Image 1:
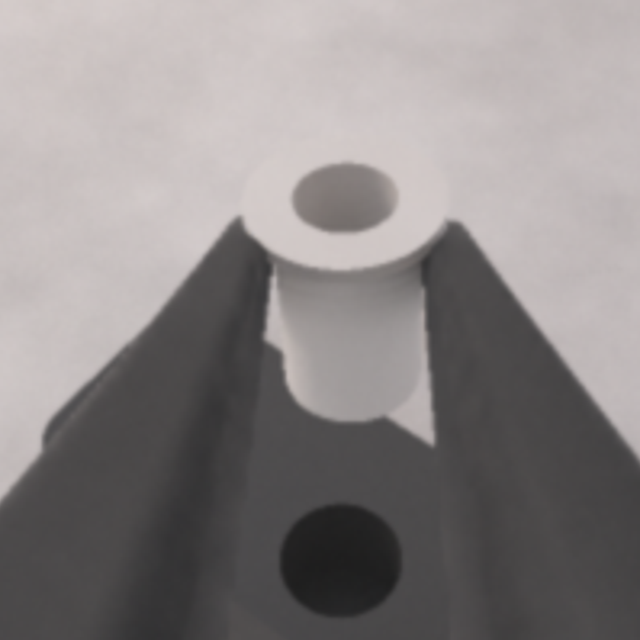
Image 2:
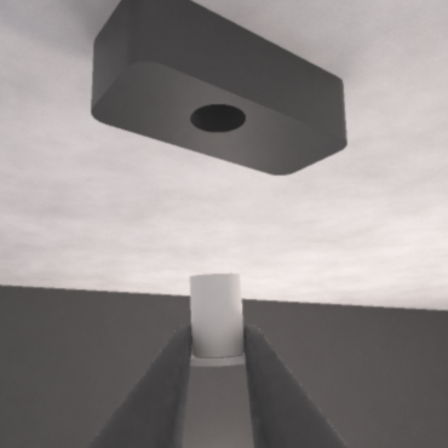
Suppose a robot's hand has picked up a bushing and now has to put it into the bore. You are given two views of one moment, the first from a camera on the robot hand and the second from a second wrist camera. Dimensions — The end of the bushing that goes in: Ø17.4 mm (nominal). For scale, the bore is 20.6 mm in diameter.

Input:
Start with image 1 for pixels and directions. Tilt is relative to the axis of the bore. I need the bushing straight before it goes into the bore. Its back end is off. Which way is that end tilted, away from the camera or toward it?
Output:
Away from the camera.
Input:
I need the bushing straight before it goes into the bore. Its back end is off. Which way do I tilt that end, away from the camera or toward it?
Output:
Toward the camera.
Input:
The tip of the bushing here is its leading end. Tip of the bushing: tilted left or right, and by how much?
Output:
Right by 2°
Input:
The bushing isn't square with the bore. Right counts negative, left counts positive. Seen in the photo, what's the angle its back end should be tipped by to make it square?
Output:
-2°
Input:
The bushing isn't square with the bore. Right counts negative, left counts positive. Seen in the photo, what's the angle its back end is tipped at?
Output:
2°
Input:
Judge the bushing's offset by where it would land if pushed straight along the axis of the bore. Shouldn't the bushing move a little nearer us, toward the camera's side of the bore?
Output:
No
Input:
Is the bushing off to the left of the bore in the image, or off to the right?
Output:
It's off to the right.
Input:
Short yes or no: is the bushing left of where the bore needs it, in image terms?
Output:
No
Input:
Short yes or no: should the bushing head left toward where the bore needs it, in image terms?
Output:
Yes
